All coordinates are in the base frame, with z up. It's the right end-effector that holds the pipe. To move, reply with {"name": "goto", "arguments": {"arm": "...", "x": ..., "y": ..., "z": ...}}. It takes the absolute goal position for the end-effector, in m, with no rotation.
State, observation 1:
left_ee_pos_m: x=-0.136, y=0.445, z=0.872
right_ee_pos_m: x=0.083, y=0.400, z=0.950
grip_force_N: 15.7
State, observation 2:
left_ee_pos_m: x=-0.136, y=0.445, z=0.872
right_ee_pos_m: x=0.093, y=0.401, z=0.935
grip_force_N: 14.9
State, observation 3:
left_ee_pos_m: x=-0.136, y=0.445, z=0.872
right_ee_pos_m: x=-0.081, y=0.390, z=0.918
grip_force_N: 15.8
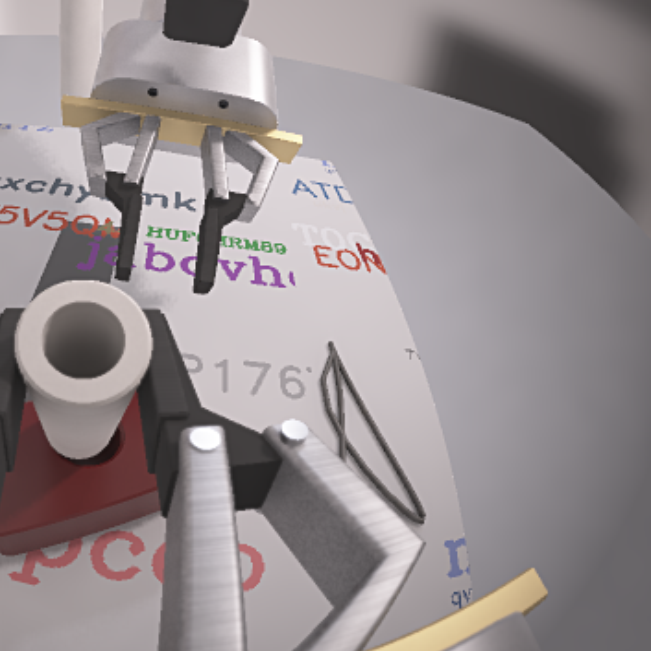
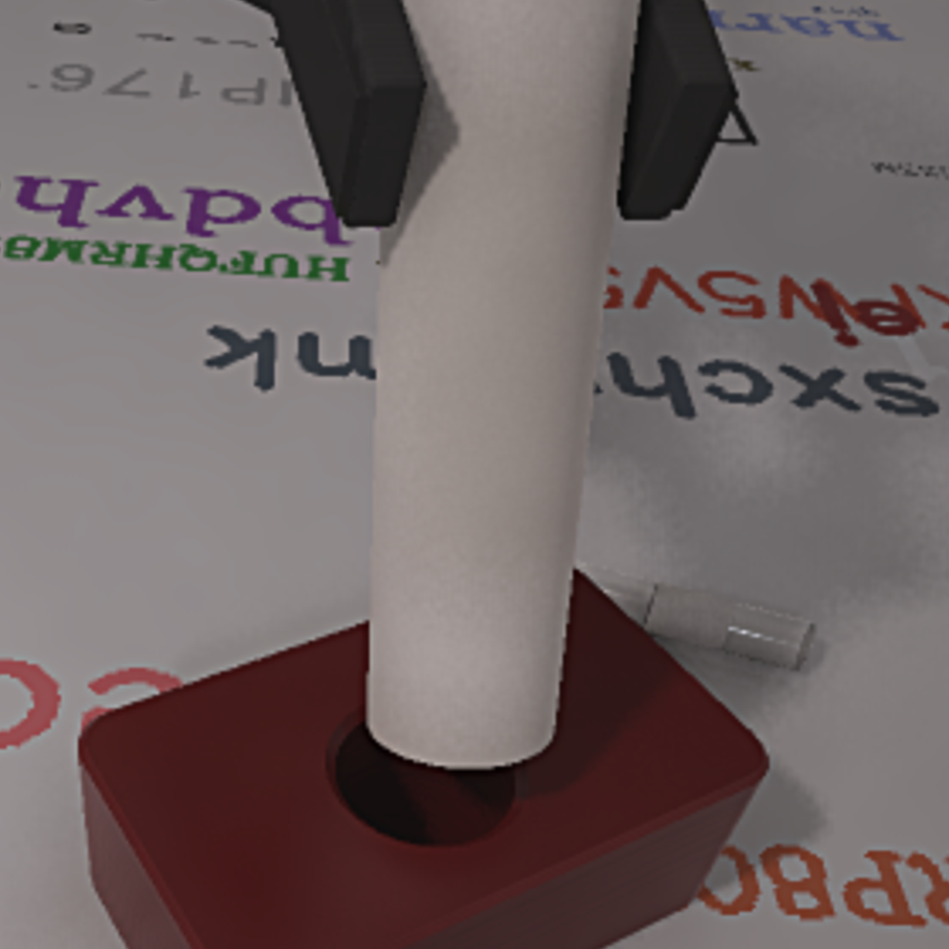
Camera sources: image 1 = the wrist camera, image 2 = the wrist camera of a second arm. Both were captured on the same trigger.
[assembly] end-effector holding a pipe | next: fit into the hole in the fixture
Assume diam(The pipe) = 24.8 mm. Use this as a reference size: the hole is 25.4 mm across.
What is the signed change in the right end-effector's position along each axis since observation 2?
x=-0.174, y=-0.011, z=-0.017
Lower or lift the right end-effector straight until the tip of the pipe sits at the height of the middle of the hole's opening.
{"name": "goto", "arguments": {"arm": "right", "x": -0.081, "y": 0.390, "z": 0.910}}
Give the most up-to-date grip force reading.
15.8 N
